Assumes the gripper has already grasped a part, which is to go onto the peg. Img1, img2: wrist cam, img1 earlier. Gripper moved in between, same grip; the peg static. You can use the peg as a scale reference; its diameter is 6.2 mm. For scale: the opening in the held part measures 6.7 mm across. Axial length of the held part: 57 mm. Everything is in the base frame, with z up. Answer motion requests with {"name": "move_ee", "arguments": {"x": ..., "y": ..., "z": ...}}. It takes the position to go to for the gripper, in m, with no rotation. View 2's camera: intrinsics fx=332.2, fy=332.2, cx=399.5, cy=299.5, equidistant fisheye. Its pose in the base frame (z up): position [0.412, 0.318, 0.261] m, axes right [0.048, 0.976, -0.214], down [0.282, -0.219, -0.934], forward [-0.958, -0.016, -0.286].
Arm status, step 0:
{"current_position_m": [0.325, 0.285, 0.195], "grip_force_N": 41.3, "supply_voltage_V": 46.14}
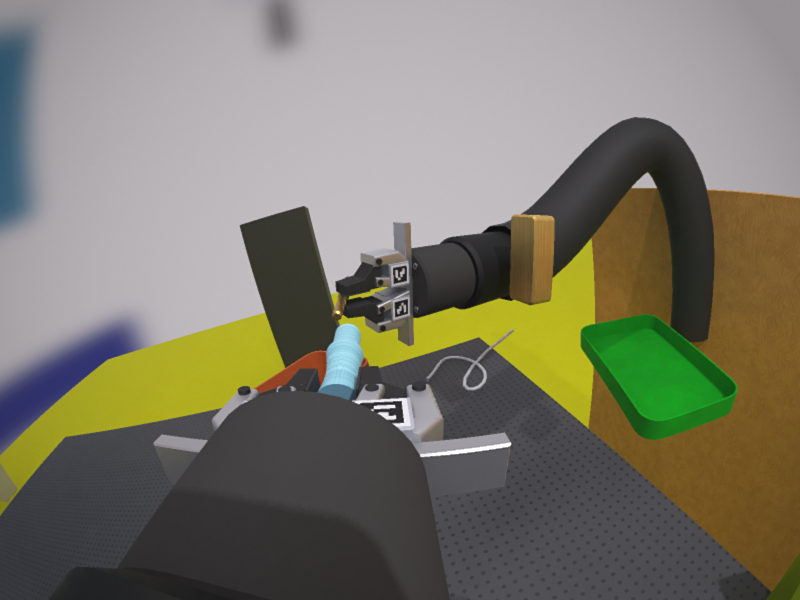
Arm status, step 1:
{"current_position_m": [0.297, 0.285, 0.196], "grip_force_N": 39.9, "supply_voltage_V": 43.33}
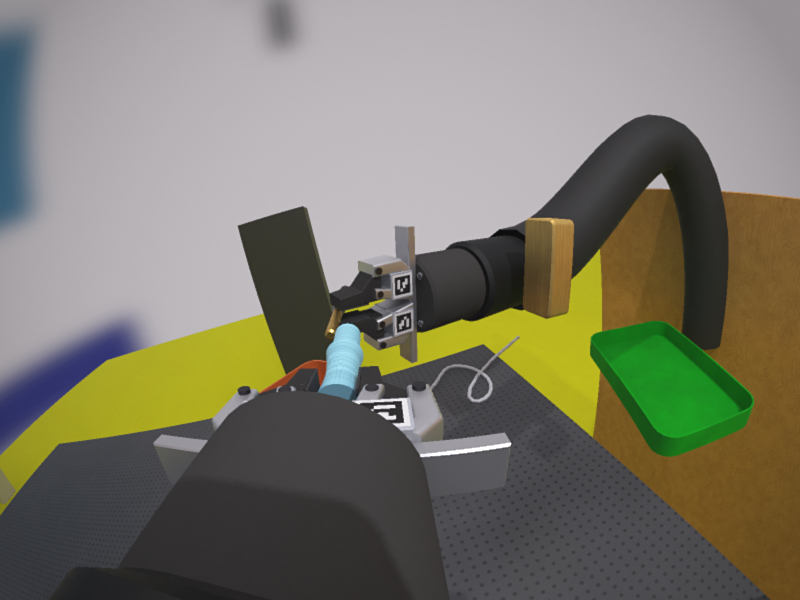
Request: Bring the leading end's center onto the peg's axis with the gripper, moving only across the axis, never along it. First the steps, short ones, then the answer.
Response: Now at [0.297, 0.285, 0.196]
Move by [0.000, -0.010, 0.001]
x: 0.297 + 0.000 = 0.297
y: 0.285 - 0.010 = 0.275
z: 0.196 + 0.001 = 0.197
Answer: {"name": "move_ee", "arguments": {"x": 0.297, "y": 0.275, "z": 0.197}}
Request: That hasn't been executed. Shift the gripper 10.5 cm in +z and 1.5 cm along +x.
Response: {"name": "move_ee", "arguments": {"x": 0.312, "y": 0.285, "z": 0.301}}
